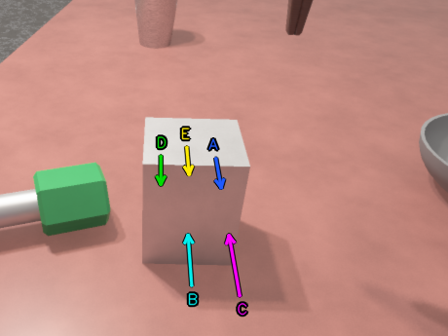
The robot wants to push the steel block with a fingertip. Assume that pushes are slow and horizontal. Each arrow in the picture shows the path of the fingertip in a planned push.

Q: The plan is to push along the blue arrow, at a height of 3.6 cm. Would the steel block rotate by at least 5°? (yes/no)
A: yes
